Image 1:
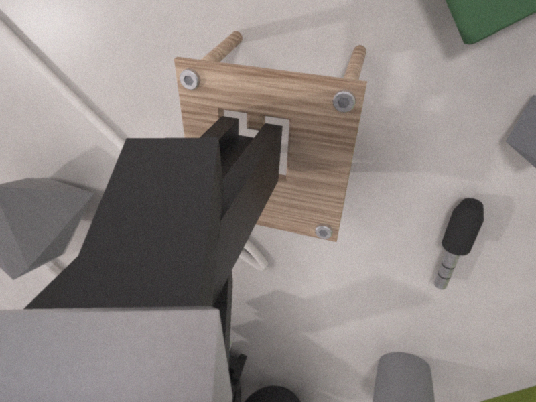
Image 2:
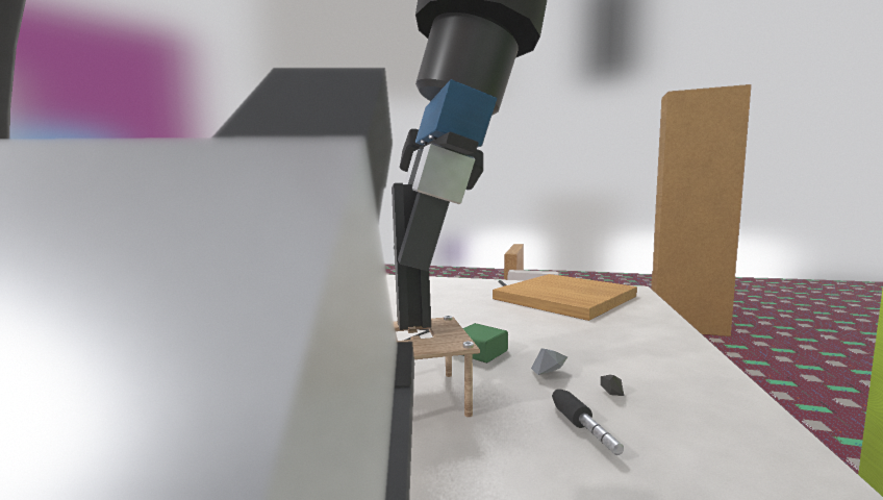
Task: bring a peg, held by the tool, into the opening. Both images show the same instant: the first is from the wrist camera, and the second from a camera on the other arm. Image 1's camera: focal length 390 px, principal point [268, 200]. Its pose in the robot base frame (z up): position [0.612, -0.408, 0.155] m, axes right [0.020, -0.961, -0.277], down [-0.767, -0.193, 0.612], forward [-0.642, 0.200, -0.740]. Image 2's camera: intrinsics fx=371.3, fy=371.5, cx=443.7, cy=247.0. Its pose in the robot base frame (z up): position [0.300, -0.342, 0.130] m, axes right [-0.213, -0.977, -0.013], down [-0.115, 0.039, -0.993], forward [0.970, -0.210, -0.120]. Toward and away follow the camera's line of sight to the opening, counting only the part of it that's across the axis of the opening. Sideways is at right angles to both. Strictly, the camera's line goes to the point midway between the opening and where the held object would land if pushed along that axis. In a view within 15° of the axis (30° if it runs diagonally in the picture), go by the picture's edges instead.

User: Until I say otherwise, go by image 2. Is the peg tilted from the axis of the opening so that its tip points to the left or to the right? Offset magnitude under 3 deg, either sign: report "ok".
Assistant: ok
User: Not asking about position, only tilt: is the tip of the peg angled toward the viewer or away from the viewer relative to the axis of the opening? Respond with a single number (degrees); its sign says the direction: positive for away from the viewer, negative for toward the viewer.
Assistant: -5
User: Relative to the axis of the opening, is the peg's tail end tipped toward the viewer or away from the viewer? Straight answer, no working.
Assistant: away
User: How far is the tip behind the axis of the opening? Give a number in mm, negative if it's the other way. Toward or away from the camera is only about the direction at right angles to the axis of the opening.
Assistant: 1.5
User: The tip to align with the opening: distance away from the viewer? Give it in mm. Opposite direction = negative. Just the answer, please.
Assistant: -1.5
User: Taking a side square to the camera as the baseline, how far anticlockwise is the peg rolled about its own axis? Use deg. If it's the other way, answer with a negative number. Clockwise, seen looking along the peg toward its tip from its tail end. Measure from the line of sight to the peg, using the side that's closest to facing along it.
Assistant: 7
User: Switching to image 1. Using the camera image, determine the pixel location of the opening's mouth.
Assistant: [254, 146]
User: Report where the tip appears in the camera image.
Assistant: [251, 149]
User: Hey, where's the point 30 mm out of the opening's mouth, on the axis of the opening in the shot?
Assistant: [223, 198]
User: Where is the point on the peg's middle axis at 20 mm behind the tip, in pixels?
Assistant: [229, 178]
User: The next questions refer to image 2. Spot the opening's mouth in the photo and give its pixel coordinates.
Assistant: [414, 332]
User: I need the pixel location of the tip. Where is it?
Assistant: [413, 325]
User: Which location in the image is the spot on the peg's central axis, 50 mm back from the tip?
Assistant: [410, 250]
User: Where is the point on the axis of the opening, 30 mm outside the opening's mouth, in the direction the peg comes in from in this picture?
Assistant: [412, 288]
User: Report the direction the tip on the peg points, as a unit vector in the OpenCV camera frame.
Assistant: [0.04, 1.00, 0.03]
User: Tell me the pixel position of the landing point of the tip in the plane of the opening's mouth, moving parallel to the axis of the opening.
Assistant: [414, 331]
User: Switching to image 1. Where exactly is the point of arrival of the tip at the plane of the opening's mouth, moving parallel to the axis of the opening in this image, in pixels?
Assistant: [254, 142]
